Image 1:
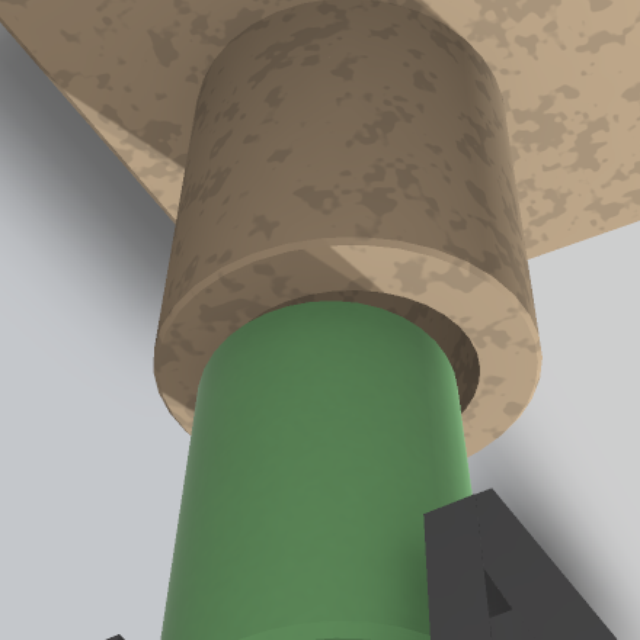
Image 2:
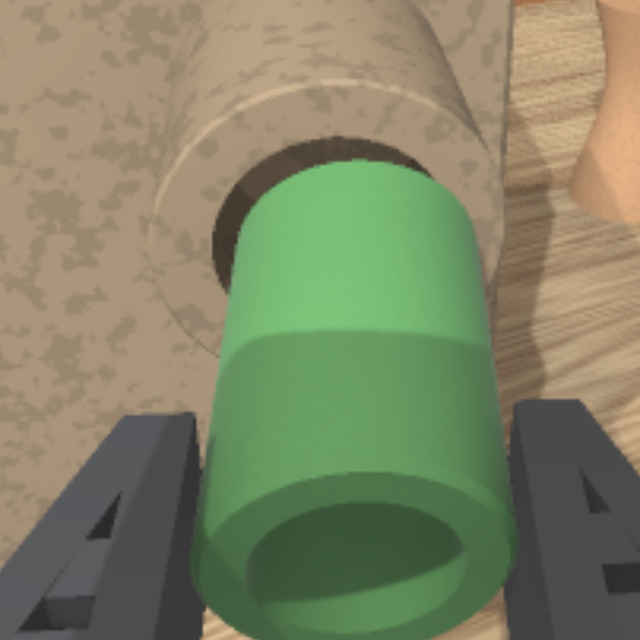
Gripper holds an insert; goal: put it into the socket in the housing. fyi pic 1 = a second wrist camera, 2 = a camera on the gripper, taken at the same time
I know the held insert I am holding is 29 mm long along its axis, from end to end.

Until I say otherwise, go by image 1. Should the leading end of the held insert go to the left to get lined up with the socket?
no
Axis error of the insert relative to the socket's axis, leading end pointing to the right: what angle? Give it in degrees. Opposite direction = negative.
-1
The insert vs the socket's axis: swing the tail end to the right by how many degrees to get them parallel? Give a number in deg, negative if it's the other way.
-1
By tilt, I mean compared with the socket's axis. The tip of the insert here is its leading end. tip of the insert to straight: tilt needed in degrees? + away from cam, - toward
-10°
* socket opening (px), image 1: [351, 379]
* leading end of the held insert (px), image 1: [329, 404]
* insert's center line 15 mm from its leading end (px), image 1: [329, 554]
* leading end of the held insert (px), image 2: [358, 256]
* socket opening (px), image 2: [335, 243]
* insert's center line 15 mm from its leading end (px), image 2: [358, 394]
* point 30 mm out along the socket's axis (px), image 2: [373, 508]
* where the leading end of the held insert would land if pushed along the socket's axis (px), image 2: [356, 243]
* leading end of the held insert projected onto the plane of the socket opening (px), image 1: [330, 384]
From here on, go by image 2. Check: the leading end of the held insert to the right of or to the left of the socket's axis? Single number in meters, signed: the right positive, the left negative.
+0.0018
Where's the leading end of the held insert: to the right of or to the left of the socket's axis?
right
